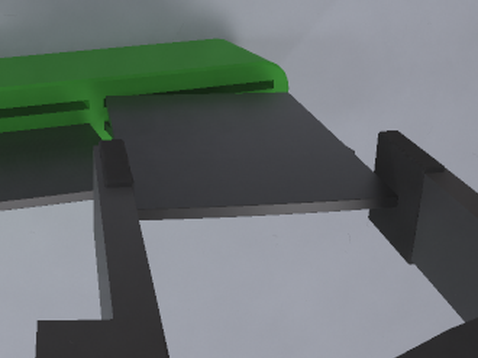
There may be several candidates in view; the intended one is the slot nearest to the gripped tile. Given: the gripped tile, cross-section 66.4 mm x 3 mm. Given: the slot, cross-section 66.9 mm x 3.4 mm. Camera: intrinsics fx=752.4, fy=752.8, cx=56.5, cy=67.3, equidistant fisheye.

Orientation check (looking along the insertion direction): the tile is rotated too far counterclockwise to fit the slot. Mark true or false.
False
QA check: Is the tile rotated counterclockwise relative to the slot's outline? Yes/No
No
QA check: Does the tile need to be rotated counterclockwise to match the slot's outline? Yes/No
Yes
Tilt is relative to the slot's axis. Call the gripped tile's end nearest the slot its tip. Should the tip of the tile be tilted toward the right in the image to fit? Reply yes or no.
no
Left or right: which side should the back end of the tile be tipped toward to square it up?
Right
